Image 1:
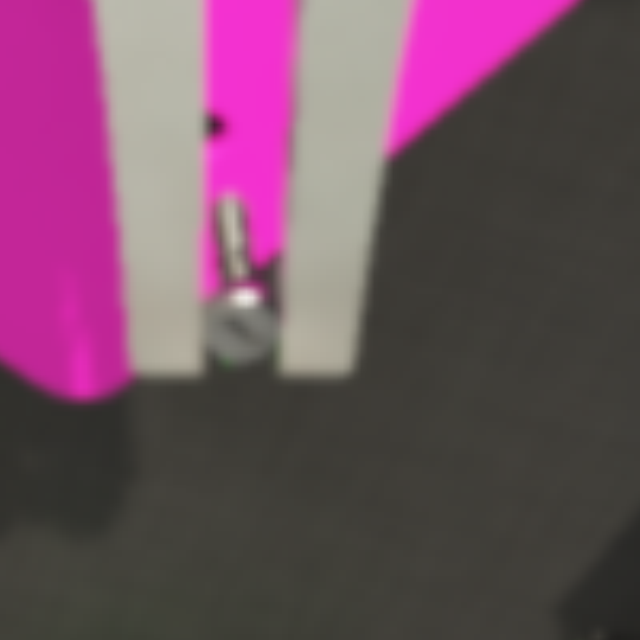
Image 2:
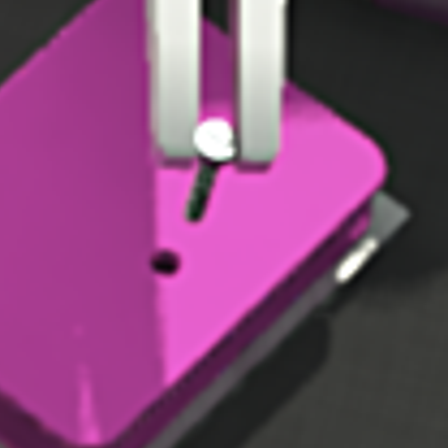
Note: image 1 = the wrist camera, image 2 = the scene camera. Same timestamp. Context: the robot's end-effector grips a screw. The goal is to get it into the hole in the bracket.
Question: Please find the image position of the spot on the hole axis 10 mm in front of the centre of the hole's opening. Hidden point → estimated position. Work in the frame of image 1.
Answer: [201, 200]
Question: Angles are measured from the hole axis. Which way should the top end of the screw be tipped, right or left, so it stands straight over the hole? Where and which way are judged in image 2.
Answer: It should be tipped left.
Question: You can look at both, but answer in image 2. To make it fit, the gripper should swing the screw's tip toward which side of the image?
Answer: Right
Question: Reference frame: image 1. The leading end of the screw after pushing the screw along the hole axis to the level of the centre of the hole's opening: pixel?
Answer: [230, 132]
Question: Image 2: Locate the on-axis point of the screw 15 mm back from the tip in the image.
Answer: [215, 147]
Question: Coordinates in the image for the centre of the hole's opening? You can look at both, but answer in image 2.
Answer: [166, 263]
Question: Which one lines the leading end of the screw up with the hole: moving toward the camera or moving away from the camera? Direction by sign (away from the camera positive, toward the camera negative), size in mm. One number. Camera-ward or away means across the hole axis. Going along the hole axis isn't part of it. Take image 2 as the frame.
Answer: -0.6
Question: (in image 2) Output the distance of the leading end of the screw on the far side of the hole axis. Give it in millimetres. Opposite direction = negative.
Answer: 0.6
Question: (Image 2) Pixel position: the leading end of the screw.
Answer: [193, 216]
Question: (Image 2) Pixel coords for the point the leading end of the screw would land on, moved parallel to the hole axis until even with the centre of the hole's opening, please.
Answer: [182, 262]
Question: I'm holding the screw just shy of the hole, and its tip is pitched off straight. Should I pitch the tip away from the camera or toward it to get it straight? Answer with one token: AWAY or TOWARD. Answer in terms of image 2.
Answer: AWAY
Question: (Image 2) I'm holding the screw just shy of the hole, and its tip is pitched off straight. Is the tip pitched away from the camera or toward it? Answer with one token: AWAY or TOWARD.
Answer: TOWARD
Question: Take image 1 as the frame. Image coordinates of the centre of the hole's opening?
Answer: [203, 133]
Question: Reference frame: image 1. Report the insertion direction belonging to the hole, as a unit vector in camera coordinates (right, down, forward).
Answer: [0.02, -0.77, 0.64]
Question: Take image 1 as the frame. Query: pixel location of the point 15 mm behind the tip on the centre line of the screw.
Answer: [240, 316]
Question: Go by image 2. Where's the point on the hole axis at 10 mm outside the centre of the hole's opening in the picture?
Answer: [175, 222]
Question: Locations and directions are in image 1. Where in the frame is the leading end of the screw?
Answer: [228, 209]
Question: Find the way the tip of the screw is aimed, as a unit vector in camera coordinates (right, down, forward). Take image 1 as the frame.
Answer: [-0.04, -0.73, 0.68]
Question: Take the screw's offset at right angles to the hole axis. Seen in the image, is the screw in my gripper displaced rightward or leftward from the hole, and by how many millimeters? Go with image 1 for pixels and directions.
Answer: Rightward, 2.1 mm
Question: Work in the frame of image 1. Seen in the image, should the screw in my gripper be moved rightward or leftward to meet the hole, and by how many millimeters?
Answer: Leftward, 2.1 mm
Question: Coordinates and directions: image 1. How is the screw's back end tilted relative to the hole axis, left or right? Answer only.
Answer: right
